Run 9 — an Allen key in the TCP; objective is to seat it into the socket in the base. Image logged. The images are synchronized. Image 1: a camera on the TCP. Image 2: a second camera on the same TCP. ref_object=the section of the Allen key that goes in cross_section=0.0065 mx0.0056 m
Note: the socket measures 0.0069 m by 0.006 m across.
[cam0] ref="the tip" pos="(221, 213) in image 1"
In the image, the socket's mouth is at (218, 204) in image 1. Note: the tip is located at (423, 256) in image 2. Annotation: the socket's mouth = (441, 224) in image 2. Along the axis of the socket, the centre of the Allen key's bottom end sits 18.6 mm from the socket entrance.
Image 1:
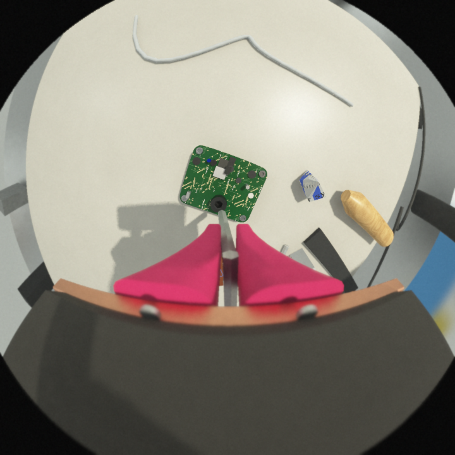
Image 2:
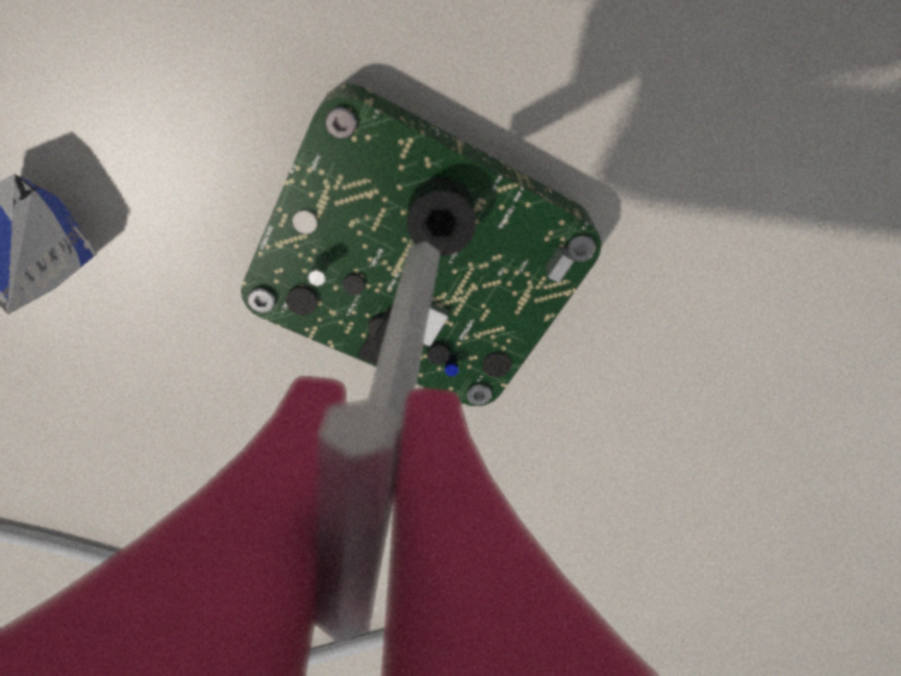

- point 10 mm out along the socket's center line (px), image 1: (217, 208)
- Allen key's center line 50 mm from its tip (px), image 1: (226, 241)
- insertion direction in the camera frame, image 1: [0.00, -0.46, 0.89]
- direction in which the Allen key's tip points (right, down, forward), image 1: [-0.09, -0.37, 0.93]
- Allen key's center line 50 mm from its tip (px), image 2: (376, 461)
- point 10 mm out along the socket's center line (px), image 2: (441, 244)
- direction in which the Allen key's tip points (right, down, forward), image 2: [0.09, -0.60, 0.80]
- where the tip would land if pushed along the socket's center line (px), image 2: (425, 217)
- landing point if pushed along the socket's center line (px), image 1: (222, 206)

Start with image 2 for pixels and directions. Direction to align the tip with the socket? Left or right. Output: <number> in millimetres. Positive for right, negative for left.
3.3

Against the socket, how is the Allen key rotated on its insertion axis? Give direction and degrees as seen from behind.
Anticlockwise 20°

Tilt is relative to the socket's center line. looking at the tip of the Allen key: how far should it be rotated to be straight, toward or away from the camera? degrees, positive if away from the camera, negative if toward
+5°

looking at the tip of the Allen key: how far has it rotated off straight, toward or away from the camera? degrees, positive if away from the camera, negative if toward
-5°

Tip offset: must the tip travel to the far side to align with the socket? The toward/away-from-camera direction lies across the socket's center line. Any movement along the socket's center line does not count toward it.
yes

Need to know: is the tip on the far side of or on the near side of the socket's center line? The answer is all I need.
near side

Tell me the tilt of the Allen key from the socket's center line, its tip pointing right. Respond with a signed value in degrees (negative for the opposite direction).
6

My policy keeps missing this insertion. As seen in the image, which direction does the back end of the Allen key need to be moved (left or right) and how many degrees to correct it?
Right, 6 degrees

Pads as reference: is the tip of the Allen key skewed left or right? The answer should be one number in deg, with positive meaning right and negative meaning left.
5

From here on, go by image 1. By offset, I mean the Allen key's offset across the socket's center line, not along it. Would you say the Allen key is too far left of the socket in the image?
No

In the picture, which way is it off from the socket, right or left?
right

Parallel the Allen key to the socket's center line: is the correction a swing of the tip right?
yes

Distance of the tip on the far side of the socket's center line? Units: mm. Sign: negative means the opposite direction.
0.5
